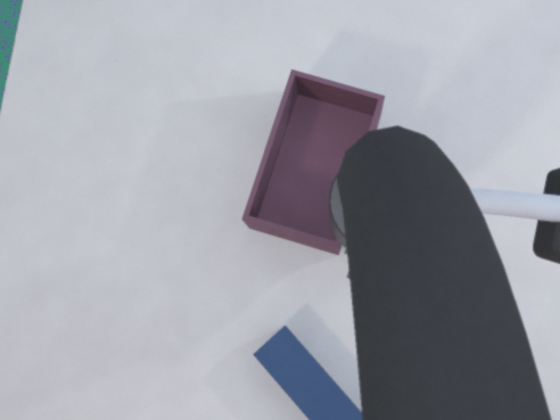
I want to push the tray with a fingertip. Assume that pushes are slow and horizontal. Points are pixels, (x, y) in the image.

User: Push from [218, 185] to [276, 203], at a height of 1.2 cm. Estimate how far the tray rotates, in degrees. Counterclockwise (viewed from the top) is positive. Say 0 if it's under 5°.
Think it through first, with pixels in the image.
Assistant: In the image, it goes mostly right.
The center of mass is at [315, 165].
The push's line passes below the center of mass.
Pushing right, below the center of mass, turns it counterclockwise.
Answer: 12
